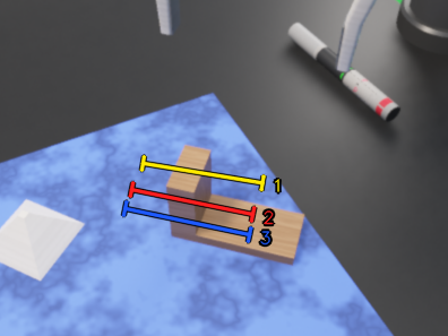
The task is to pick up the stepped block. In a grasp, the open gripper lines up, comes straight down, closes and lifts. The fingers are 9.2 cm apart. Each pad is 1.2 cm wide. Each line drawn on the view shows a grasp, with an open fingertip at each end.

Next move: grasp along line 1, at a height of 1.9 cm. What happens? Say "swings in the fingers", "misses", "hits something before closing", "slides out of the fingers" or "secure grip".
misses
